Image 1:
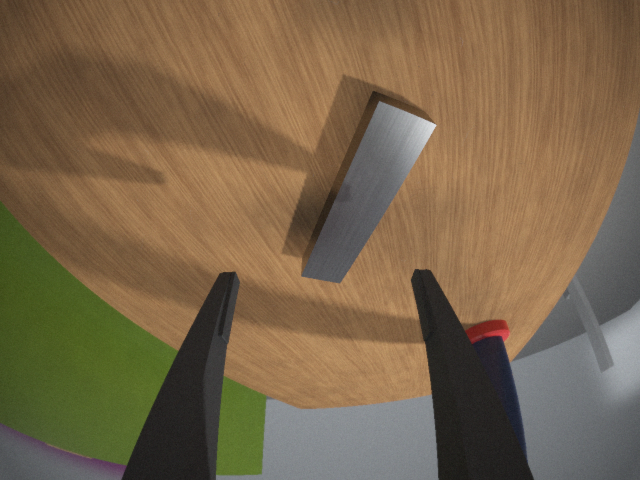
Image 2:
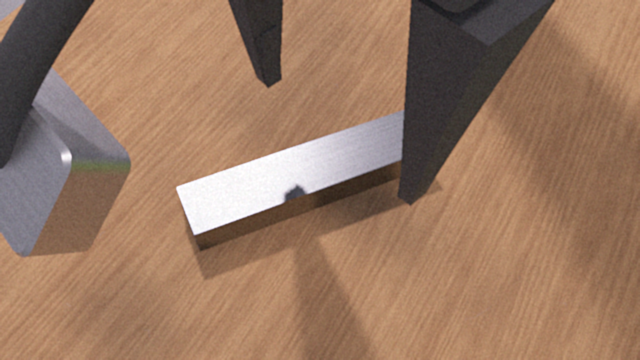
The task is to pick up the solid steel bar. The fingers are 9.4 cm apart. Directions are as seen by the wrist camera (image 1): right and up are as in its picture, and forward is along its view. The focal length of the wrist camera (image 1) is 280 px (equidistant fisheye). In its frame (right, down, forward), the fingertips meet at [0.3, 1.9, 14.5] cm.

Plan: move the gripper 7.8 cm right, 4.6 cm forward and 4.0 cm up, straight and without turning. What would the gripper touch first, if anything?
The solid steel bar

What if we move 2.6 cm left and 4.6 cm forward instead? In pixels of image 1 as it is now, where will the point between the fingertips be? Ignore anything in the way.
[286, 267]

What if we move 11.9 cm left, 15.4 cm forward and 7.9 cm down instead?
[219, 325]
